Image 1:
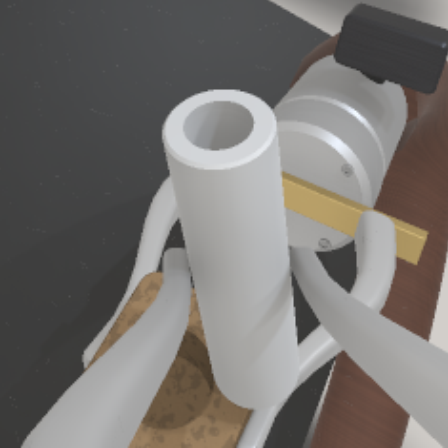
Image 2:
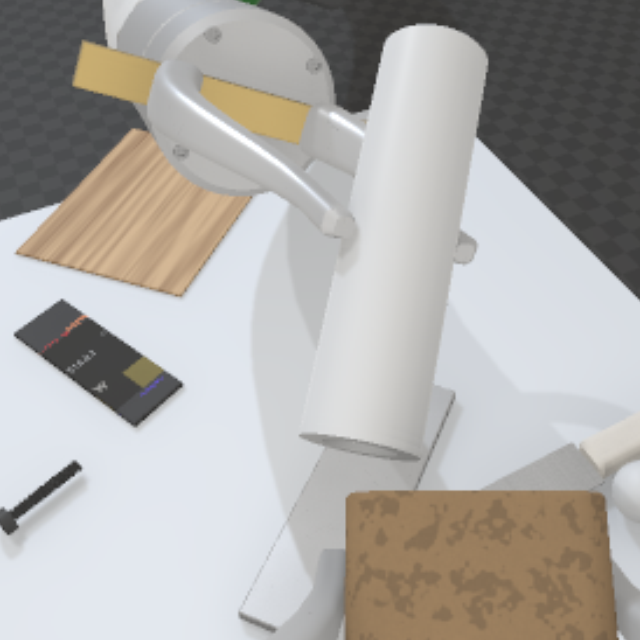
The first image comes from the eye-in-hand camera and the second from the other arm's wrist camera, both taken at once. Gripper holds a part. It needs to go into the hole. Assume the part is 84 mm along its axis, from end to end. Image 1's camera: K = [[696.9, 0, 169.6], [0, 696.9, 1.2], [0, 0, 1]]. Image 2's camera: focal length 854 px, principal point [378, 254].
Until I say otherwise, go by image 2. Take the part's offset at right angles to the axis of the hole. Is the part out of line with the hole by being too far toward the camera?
Yes
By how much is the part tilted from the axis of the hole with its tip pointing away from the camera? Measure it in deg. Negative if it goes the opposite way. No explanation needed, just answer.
1
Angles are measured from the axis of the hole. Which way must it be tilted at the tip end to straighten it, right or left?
right
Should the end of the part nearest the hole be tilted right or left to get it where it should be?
right
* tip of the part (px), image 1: [255, 364]
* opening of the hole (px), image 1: [165, 372]
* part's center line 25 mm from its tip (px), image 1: [246, 306]
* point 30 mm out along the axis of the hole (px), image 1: [164, 317]
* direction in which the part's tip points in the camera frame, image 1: [0.15, 0.83, 0.53]
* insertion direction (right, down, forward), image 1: [0.00, 0.78, 0.63]
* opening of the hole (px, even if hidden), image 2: [474, 504]
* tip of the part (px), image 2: [359, 447]
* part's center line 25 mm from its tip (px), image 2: [384, 316]
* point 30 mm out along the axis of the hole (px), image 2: [468, 348]
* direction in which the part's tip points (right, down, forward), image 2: [-0.19, 0.93, -0.33]
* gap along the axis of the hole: 0.90 cm
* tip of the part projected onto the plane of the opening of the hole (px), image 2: [358, 499]
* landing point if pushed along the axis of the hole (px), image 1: [253, 379]
